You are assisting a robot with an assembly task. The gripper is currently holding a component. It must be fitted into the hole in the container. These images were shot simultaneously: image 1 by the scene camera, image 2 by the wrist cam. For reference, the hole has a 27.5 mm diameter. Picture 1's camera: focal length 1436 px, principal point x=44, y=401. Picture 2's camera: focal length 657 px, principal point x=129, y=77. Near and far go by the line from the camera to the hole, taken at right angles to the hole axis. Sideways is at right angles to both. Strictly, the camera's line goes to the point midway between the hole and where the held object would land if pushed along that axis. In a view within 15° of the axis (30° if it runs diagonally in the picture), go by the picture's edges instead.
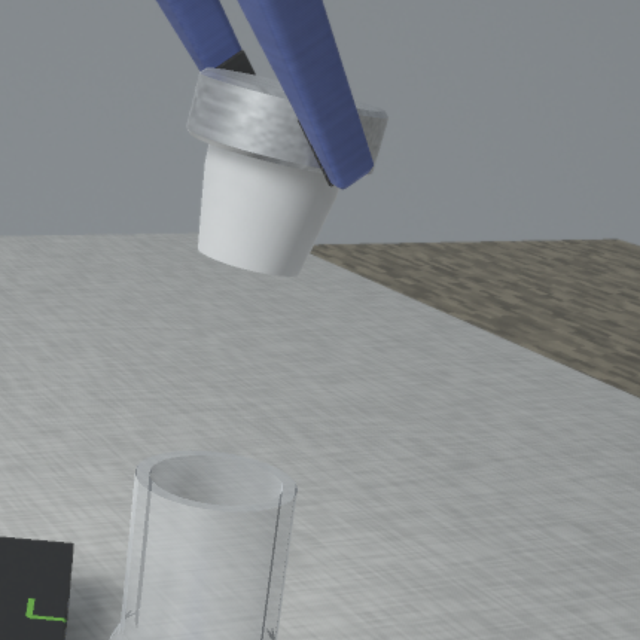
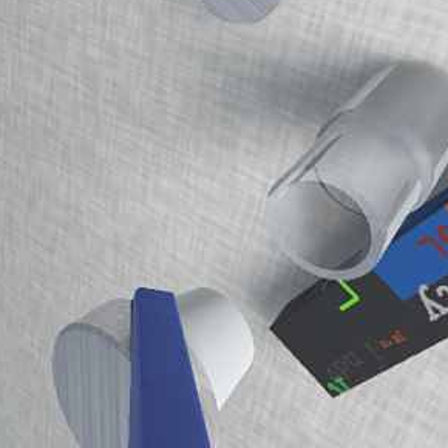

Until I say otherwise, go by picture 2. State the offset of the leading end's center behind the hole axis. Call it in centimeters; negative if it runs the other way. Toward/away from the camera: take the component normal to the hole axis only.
0.87
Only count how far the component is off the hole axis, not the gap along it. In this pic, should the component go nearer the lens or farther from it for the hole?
Nearer
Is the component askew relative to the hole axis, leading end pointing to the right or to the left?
Right
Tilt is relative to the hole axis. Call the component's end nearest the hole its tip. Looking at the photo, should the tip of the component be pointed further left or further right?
It should be pointed further left.
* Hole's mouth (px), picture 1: x=216, y=479
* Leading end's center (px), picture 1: x=248, y=260
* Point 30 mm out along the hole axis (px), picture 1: x=232, y=340
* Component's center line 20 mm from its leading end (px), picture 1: x=275, y=163
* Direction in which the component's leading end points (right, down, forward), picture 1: [-0.22, 0.93, 0.30]
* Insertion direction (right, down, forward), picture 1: [-0.07, 0.95, 0.32]
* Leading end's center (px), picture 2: x=216, y=329
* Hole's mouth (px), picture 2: x=320, y=226
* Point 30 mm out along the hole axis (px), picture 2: x=272, y=286
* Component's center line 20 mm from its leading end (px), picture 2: x=158, y=375
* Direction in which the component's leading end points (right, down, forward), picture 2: [0.70, -0.23, 0.67]
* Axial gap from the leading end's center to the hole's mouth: 4.44 cm
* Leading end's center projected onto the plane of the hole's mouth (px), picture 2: x=295, y=235
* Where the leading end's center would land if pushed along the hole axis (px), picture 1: x=224, y=464
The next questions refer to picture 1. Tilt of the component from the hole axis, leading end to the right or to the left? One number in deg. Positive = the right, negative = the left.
-8.3
